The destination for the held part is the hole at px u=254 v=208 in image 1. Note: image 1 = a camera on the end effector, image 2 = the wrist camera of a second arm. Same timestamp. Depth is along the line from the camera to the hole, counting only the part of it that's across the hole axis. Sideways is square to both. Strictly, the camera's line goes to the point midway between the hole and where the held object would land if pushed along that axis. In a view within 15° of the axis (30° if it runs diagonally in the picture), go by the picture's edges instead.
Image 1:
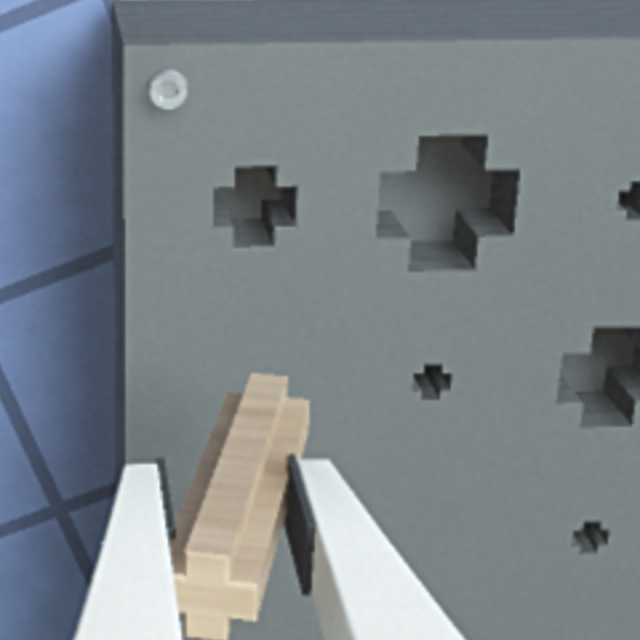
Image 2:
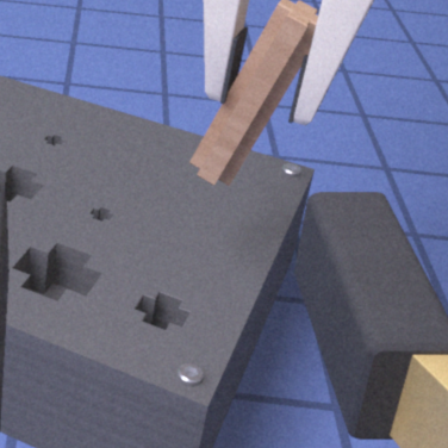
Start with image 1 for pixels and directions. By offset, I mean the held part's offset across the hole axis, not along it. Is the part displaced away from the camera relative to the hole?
Yes
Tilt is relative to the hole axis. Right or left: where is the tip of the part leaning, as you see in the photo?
right
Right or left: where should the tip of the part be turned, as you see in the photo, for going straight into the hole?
left
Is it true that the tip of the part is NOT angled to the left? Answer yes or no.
yes
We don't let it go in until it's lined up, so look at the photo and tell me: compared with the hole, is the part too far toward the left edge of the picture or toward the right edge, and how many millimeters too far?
Toward the left edge, 7 mm
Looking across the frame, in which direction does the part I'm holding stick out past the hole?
To the left.
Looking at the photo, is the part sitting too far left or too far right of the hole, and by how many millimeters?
Too far left, 7 mm
